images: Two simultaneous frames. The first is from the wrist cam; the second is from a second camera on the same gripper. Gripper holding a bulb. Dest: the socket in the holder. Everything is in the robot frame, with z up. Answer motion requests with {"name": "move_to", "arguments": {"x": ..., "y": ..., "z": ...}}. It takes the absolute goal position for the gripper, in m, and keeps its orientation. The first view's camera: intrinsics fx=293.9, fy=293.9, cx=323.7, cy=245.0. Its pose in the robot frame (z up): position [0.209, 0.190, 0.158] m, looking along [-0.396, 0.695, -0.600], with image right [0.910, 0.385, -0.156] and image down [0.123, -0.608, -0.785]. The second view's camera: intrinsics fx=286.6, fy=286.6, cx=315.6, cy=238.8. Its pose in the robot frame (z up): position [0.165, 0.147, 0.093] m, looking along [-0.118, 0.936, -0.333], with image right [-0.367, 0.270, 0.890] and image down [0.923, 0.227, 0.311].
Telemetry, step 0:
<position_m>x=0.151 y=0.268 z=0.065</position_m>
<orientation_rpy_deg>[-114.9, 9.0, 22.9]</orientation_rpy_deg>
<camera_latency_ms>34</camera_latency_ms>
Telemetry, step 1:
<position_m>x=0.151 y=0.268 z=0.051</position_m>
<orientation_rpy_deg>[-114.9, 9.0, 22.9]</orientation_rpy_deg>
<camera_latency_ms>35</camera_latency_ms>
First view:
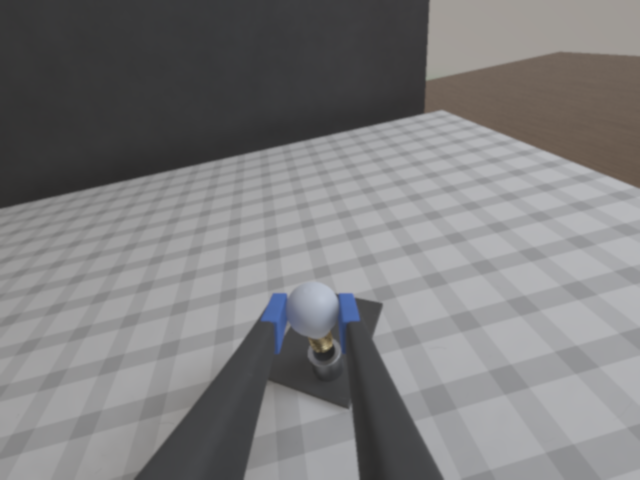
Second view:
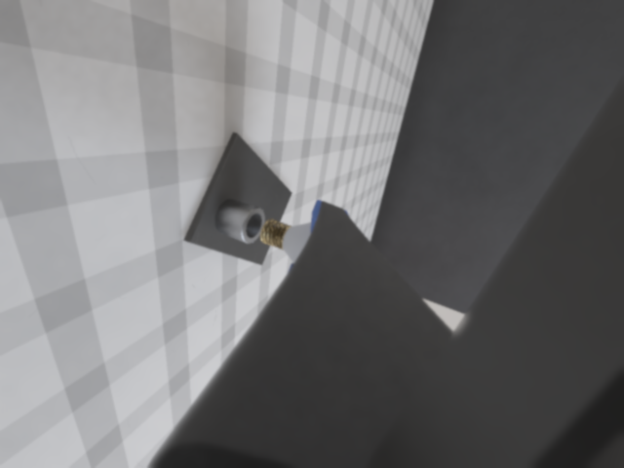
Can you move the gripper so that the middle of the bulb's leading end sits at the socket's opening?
{"name": "move_to", "arguments": {"x": 0.151, "y": 0.268, "z": 0.044}}
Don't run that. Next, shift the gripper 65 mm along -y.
{"name": "move_to", "arguments": {"x": 0.151, "y": 0.203, "z": 0.051}}
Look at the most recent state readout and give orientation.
[-114.9, 9.0, 22.9]
